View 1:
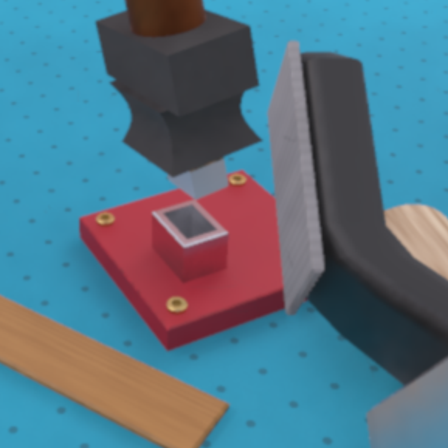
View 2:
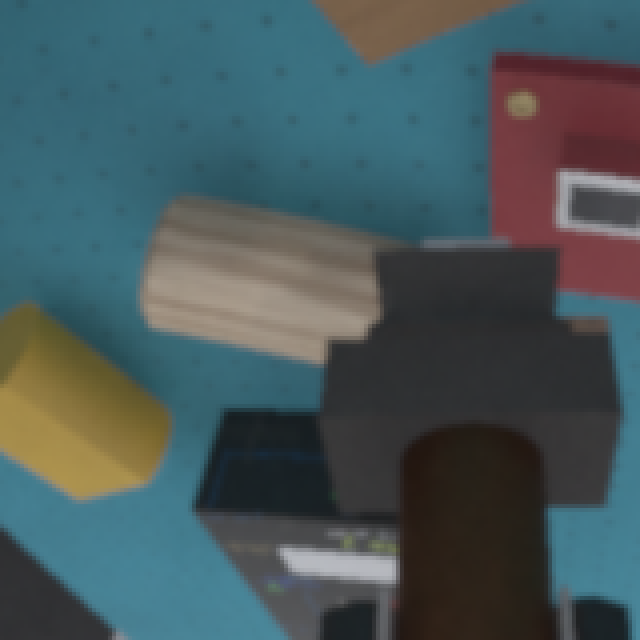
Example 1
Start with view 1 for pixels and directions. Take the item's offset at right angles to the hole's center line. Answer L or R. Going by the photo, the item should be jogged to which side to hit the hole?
L
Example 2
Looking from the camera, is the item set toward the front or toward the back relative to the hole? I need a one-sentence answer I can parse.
It is set toward the front.
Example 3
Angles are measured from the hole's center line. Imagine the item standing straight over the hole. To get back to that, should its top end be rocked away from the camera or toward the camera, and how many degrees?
Toward the camera, 4.7 degrees.
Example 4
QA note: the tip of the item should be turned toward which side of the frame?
Left
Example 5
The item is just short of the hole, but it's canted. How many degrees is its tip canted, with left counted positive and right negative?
-11.0°
